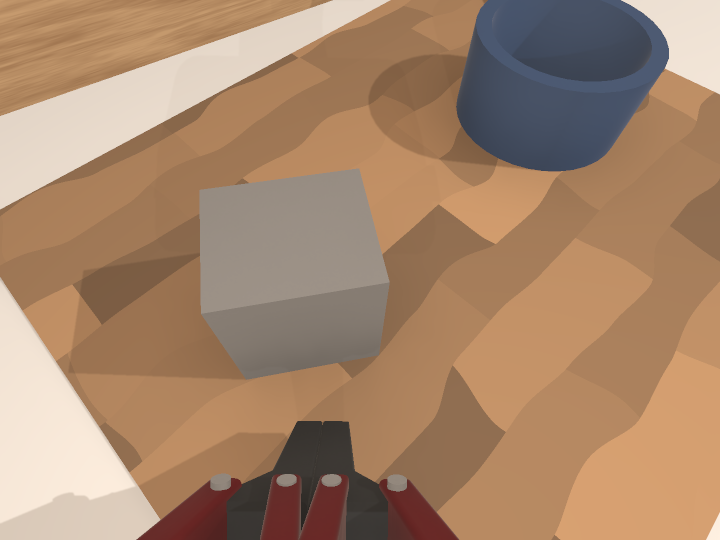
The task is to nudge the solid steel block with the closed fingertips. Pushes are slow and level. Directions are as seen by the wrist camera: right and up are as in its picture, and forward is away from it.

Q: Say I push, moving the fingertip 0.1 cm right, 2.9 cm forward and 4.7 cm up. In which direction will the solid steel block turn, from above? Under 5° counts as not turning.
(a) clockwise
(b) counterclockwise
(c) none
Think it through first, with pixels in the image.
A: The push goes from (322, 449) to (330, 298).
In the image, it goes mostly up.
The center of mass is at (298, 281). Projected to the push's height, it's at (302, 298).
The push's line passes right of the center of mass.
Pushing up, right of the center of mass, turns it counterclockwise.
Answer: b

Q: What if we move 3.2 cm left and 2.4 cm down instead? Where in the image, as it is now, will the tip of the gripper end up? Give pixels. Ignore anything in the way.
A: (223, 522)

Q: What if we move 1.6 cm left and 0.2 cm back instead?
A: (271, 453)
